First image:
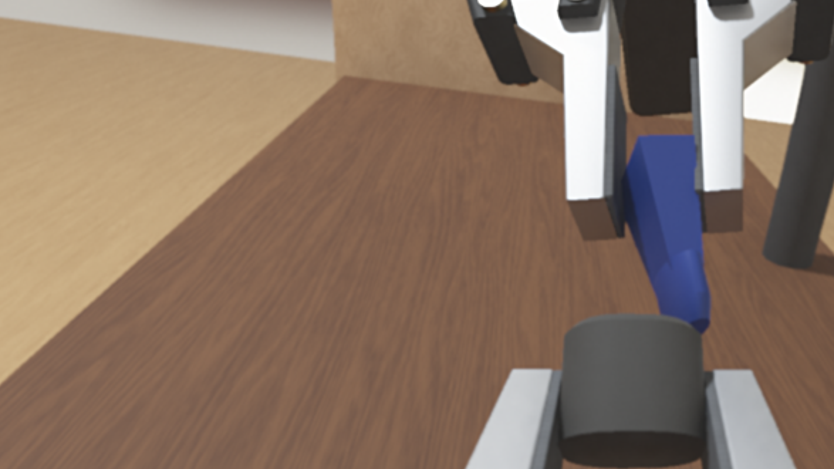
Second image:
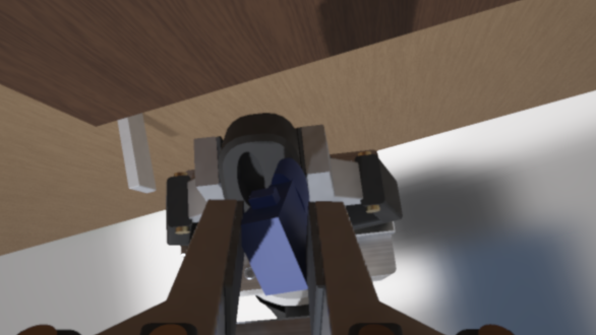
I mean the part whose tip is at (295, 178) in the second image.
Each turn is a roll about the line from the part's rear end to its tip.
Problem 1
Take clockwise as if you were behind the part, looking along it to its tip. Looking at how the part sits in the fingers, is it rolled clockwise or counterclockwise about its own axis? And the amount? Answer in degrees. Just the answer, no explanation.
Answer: Counterclockwise, 21 degrees

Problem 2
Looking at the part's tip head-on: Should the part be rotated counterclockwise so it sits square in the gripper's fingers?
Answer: Yes

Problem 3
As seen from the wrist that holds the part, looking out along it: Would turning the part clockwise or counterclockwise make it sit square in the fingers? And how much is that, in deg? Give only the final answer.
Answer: Clockwise, 21 degrees

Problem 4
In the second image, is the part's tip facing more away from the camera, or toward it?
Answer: Away

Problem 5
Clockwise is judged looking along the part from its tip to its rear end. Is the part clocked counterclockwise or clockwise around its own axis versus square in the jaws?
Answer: Clockwise
